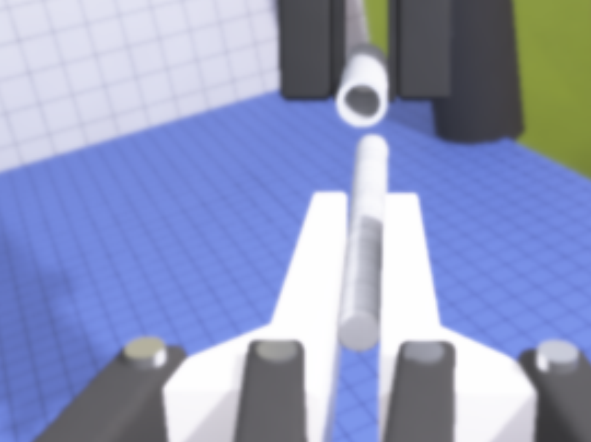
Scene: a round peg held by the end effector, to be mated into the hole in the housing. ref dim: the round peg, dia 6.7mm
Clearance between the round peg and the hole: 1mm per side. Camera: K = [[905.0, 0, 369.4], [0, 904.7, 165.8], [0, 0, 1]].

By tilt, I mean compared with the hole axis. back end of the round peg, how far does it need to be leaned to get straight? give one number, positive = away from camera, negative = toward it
-2°

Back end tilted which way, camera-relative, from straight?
Away from the camera.

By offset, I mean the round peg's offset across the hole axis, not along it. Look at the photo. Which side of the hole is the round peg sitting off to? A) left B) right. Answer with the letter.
B

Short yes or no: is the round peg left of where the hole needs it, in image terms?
No

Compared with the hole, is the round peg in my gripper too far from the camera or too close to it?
It's too far from the camera.
